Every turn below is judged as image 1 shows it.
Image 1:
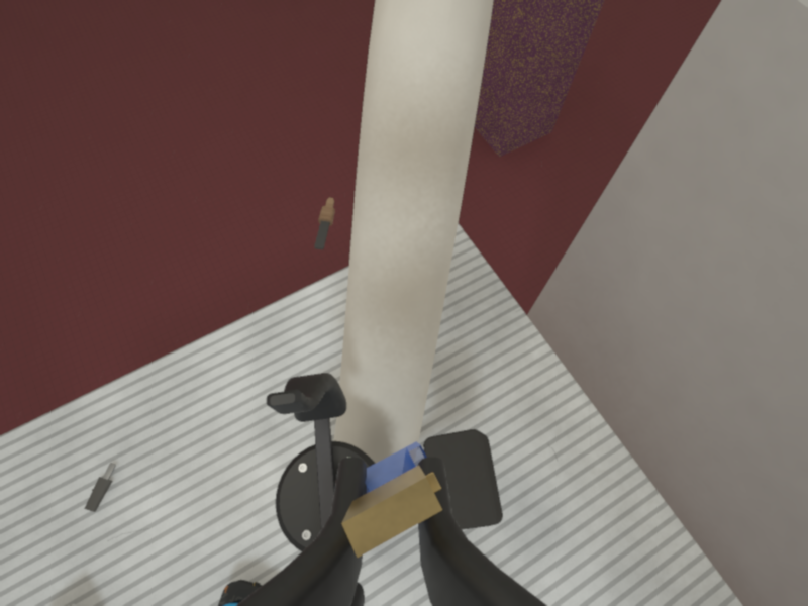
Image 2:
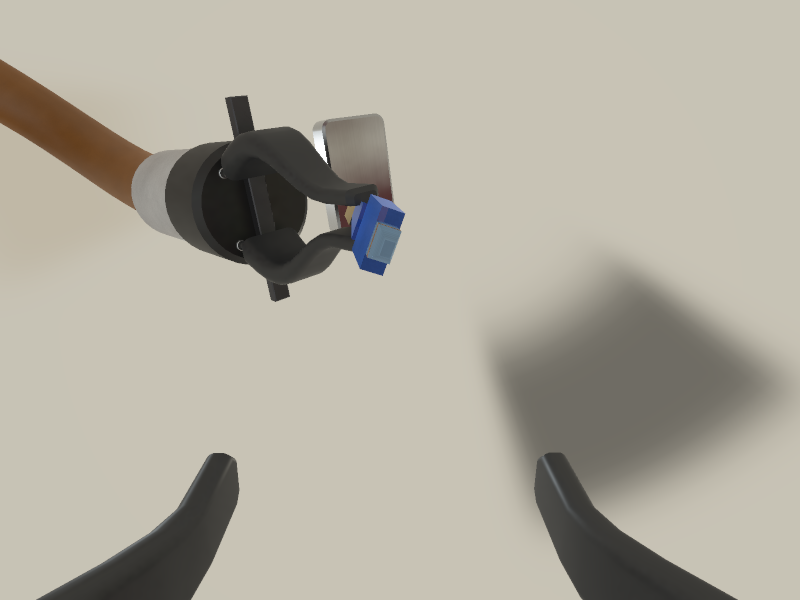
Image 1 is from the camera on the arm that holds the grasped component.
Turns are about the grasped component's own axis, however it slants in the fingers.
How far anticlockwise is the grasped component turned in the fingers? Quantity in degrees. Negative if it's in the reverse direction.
27
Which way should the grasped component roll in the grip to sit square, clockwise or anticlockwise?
clockwise
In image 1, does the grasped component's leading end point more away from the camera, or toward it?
away
